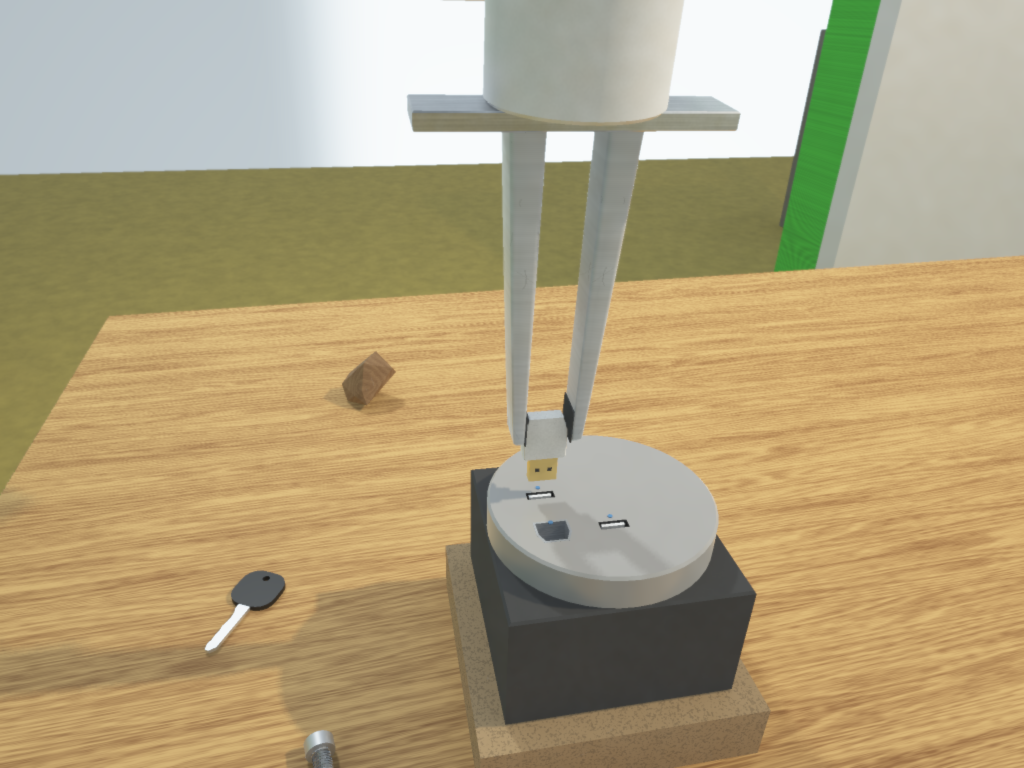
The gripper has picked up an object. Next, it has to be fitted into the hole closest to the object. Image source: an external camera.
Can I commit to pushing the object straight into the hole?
Yes. It's lined up and straight, so slide it straight in.
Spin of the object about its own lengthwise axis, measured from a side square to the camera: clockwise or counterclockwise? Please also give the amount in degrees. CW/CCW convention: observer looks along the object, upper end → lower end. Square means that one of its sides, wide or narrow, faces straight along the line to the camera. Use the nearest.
15° counterclockwise
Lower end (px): (541, 477)
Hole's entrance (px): (540, 495)
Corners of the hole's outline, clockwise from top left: (525, 493), (552, 490), (555, 497), (527, 500)
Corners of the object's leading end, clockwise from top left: (526, 475), (553, 473), (556, 479), (528, 482)
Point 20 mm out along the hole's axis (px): (542, 456)
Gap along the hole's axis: 0.93 cm
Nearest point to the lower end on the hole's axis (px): (541, 477)
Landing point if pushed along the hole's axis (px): (540, 495)
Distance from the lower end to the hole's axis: 0.00 cm
